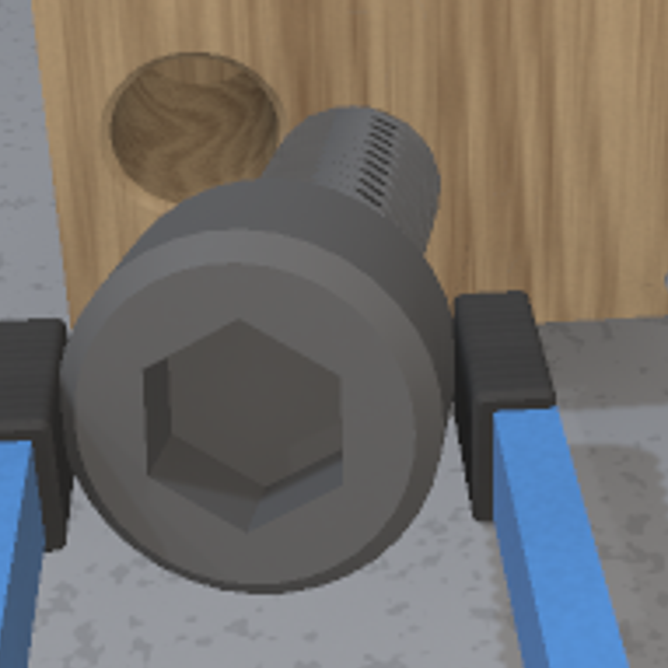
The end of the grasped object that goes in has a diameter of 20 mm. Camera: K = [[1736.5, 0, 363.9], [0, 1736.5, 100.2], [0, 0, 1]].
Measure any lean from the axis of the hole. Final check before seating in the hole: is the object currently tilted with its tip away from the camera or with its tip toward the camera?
It is tilted with its tip 13° away from the camera.
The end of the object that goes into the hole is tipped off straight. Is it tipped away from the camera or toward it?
away
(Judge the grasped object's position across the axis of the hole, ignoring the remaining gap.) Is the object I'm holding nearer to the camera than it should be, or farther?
It's farther than it should be.
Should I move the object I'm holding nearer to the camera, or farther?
I should move it nearer.
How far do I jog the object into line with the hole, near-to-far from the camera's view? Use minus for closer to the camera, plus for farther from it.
-0.8 mm
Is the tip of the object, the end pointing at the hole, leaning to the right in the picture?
Yes
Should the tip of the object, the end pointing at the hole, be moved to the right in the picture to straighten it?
No
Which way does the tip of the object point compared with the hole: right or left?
Right
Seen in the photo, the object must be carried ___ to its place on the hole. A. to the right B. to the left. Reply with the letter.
B
